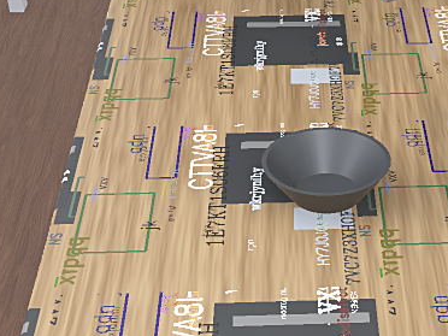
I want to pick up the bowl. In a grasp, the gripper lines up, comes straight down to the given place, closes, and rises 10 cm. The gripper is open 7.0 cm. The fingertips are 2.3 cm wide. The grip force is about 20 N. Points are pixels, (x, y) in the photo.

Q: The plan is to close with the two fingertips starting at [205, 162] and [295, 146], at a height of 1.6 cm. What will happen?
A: A finger hits the bowl on the way in.
